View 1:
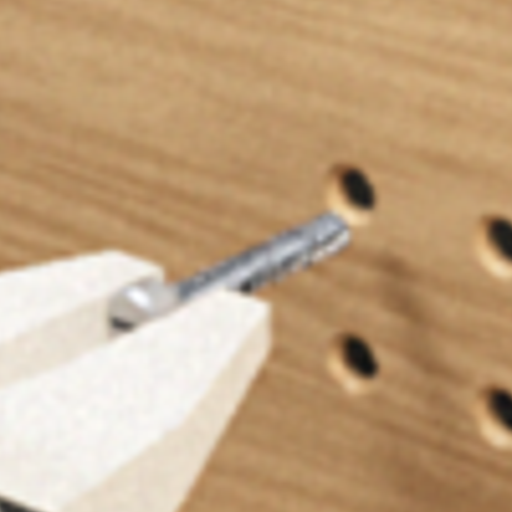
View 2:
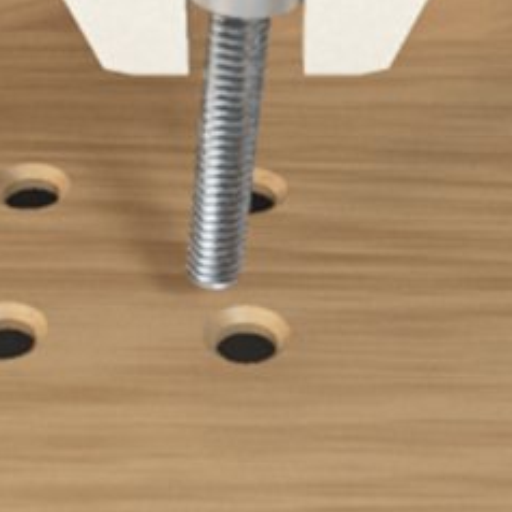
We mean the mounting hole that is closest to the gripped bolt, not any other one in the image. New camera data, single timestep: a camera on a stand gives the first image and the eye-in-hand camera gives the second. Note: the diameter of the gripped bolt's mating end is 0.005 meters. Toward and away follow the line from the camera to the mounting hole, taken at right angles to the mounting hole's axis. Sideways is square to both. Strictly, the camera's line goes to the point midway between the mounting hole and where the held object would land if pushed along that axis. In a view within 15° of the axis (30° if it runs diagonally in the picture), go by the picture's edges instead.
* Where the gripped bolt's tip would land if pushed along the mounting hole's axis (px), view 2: (213, 324)
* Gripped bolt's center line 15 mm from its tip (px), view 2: (227, 134)
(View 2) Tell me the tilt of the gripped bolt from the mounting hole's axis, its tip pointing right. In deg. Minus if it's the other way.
-4
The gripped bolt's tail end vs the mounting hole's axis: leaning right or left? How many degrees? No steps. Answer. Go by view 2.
4° right
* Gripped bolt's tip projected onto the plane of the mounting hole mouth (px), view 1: (370, 211)
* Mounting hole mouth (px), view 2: (246, 334)
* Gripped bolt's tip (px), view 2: (213, 272)
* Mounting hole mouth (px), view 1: (350, 194)
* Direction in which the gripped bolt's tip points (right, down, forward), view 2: [-0.10, 0.77, 0.63]
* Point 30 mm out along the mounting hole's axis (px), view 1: (181, 287)
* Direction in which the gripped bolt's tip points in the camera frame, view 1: [0.69, -0.32, 0.65]
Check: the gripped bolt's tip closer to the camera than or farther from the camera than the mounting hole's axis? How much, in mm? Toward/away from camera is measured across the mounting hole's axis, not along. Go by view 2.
1.3 mm farther
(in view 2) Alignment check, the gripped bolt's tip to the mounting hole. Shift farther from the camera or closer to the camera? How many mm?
1.3 mm closer
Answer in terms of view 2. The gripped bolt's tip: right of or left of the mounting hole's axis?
Left
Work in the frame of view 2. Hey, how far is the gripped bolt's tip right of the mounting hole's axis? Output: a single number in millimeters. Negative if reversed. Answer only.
-3.0
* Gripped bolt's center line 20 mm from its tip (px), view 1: (214, 288)
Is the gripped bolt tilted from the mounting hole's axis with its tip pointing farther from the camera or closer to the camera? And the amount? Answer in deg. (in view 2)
0°
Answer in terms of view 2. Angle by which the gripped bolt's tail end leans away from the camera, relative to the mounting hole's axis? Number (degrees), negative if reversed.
0
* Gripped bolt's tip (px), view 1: (337, 229)
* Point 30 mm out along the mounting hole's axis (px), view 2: (252, 50)
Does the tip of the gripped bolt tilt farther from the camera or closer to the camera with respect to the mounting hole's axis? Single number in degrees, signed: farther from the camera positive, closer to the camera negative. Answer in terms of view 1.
-4
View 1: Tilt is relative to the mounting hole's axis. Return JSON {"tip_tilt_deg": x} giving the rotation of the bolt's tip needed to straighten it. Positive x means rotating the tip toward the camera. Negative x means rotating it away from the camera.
{"tip_tilt_deg": -4}
